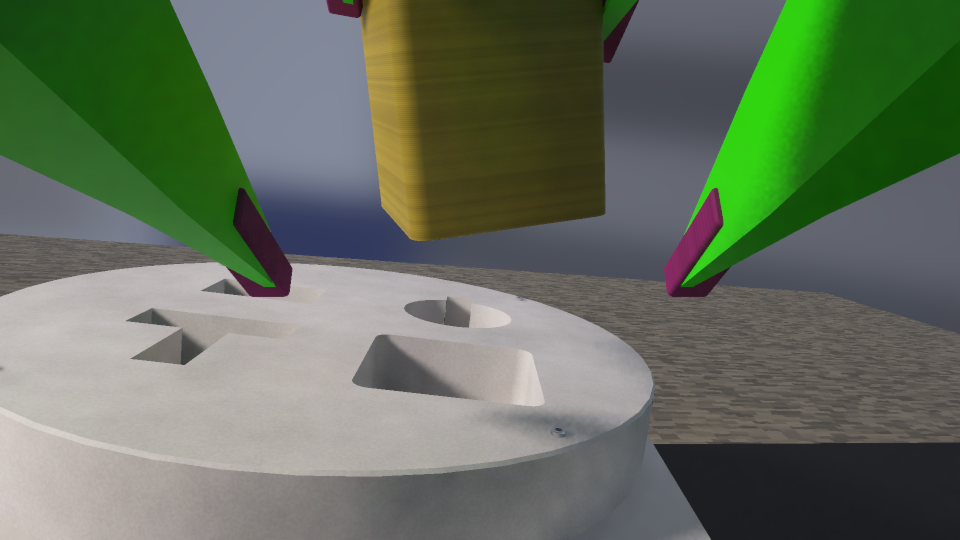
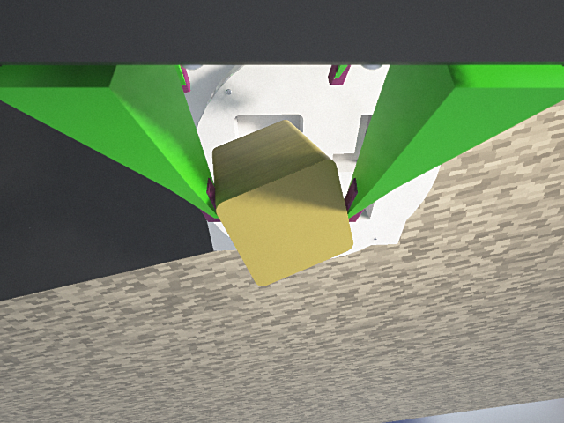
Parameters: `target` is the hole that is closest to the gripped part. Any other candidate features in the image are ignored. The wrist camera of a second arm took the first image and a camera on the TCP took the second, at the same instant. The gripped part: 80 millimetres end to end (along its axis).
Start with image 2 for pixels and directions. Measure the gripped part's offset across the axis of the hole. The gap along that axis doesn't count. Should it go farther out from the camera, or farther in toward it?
Farther out from the camera, 8.5 mm.
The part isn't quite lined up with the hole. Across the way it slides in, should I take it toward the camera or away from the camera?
away
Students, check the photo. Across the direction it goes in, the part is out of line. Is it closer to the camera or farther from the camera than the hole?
Closer
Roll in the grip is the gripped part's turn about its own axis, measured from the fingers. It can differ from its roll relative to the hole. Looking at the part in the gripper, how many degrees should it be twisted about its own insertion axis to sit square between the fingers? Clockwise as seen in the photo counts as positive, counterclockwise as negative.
18°
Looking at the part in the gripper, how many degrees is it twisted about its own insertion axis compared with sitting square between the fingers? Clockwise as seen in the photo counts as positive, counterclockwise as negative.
-18°
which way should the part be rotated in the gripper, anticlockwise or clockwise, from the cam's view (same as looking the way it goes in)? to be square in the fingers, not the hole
clockwise
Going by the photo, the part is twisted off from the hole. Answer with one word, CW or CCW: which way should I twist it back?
CW
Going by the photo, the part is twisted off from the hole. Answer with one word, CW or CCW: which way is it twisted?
CCW
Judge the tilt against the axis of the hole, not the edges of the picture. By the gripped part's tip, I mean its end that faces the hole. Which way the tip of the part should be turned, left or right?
It should be turned to the right.
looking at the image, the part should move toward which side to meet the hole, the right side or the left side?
the right side
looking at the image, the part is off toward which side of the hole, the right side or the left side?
the left side
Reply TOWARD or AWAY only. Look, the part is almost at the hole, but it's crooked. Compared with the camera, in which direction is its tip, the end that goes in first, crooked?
AWAY
